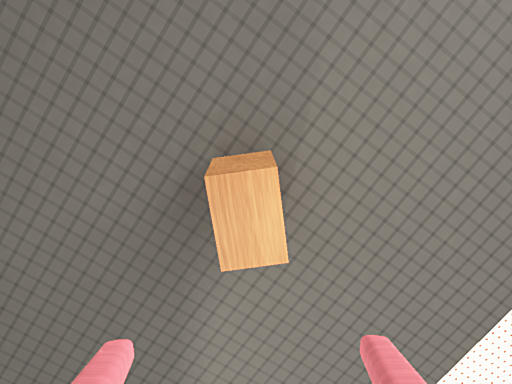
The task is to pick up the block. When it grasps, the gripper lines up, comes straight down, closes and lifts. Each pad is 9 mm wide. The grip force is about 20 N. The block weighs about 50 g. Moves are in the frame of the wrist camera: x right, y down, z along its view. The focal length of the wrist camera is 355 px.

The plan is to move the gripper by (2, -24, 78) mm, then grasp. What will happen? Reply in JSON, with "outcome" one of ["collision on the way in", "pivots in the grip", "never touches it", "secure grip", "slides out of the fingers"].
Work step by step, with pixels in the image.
Open fingertips: (191, 232) and (318, 230)
Their height above the table: 48 mm
Way in: clear.
Between the pads: nothing. They close 2 mm short of it.
Answer: {"outcome": "never touches it"}

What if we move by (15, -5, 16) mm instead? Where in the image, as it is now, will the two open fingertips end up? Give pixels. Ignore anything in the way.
(197, 311) and (391, 308)

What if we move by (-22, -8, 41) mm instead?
(113, 283) and (274, 281)

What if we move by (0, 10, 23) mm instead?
(157, 348) and (340, 345)
